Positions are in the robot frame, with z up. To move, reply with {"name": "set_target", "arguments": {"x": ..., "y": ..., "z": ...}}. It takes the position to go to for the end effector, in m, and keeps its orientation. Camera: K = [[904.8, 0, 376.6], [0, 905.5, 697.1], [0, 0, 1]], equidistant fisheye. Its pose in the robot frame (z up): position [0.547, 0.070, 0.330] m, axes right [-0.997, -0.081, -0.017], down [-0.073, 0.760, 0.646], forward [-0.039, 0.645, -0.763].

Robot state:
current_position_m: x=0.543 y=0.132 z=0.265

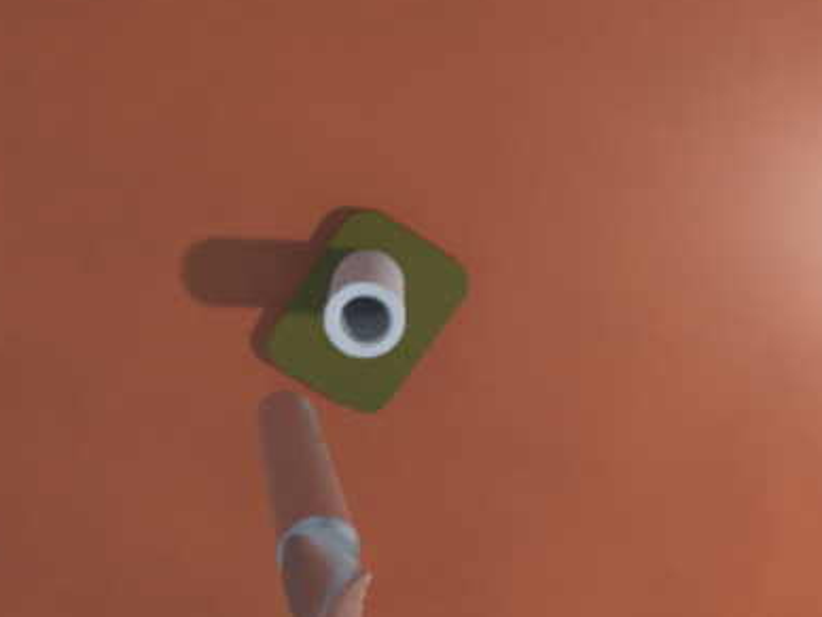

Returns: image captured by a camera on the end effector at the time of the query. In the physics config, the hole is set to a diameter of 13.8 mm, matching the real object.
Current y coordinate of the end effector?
0.132 m

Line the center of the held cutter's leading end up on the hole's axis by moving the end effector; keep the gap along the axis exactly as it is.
{"name": "set_target", "arguments": {"x": 0.530, "y": 0.139, "z": 0.265}}
